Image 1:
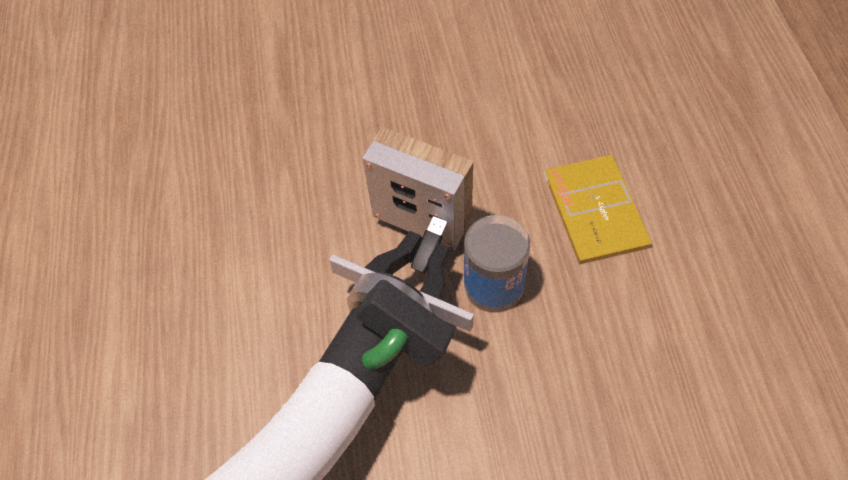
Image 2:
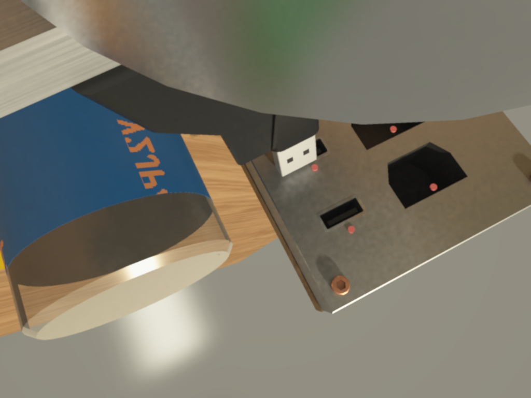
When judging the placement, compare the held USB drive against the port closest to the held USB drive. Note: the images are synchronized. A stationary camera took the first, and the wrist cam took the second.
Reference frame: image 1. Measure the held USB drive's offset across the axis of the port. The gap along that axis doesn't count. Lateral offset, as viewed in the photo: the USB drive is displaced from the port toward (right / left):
Right
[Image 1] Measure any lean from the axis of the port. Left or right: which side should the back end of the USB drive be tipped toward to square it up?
Left
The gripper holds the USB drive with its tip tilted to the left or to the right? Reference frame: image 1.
The tip is tilted to the left.
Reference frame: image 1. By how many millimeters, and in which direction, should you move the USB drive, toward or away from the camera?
3.2 mm away from the camera
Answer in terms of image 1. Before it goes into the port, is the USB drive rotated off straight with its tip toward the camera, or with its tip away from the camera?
It's rotated with its tip toward the camera.
